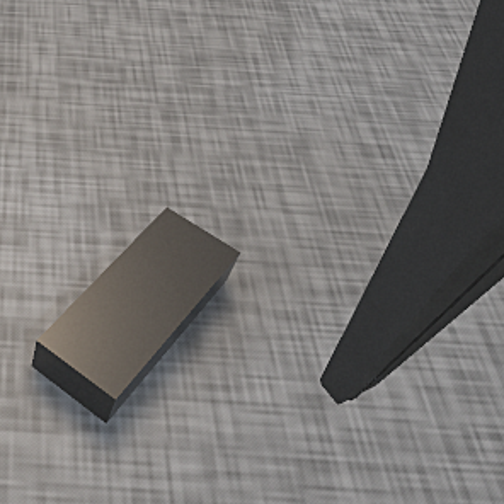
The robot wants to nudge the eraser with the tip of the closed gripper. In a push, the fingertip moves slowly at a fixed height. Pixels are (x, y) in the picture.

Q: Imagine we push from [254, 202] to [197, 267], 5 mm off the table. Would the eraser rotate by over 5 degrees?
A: No
